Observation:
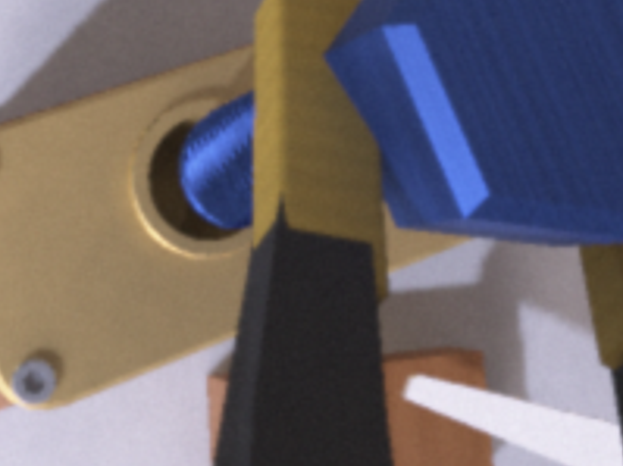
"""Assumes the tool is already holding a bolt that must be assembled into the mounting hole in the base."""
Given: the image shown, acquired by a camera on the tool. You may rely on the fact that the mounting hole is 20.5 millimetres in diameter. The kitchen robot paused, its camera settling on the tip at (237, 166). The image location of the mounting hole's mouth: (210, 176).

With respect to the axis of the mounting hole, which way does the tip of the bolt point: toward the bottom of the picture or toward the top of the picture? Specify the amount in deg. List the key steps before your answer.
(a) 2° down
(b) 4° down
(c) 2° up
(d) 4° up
Tip at (237, 166)
50 mm back along its center line: (356, 126)
If it were straight, that would be at (339, 139)
The difference has a component of 13.4 px toward the top of the picture
At about 8.04 px/mm, that's 13.4 / 8.04 = 1.7 mm
Its back end leans asin(1.7 / 50) = 2° that way, so its tip points toward the bottom of the picture
Answer: a
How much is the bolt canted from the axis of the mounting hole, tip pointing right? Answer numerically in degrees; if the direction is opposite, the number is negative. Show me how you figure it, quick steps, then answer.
Tip at (237, 166)
50 mm back along its center line: (356, 126)
If it were straight, that would be at (339, 139)
The difference has a component of 16.6 px right
At about 7.53 px/mm, that's 16.6 / 7.53 = 2.2 mm
Its back end leans asin(2.2 / 50) = 3° that way, so its tip points left
Answer: -3
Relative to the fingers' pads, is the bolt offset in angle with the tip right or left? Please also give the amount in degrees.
0°
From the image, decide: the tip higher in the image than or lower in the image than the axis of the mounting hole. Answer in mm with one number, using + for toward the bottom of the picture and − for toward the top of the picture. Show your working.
Tip at (237, 166), mounting hole at (210, 176)
Gap along the axis ≈ 7.1 mm
Pushed straight in, it lands at (226, 169)
Its miss has a component of 7.9 px toward the top of the picture
Scale that way ≈ 6.2 px/mm
Offset = 7.9 / 6.2 = 1.3 mm
Answer: -1.3
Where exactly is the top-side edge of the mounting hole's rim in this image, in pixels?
(212, 114)
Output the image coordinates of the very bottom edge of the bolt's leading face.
(237, 224)
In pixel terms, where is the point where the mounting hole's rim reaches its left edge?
(147, 175)
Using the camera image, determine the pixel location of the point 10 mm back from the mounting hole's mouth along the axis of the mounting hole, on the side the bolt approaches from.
(225, 173)
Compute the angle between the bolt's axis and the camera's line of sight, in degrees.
18°
